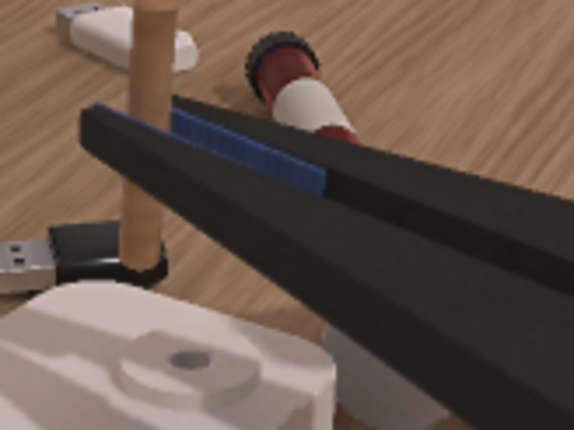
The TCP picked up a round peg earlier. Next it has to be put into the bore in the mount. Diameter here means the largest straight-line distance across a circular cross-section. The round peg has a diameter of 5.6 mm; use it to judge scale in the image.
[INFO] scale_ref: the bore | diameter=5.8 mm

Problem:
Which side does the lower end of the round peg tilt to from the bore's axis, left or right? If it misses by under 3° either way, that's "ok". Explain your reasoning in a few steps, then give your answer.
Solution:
Lower end at (138, 263)
30 mm back along its center line: (152, 47)
If it were straight, that would be at (135, 45)
The difference has a component of 17.3 px right
At about 8.02 px/mm, that's 17.3 / 8.02 = 2.2 mm
Its upper end leans asin(2.2 / 30) = 4° that way, so its lower end points left
Final answer: left
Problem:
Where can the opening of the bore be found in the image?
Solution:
(190, 358)
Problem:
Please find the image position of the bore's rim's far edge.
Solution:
(190, 347)
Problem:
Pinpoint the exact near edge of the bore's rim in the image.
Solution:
(190, 368)
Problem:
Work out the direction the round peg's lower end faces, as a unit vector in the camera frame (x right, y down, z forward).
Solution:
[-0.04, 0.85, 0.53]
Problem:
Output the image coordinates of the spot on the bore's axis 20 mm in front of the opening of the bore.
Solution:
(191, 226)
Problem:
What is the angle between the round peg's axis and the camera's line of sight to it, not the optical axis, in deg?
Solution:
64
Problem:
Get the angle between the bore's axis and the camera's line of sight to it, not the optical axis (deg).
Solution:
61
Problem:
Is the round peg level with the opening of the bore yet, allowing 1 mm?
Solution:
no
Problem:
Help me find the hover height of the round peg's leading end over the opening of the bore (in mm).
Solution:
14.6
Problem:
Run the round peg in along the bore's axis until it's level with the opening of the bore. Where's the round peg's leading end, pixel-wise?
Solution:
(139, 358)
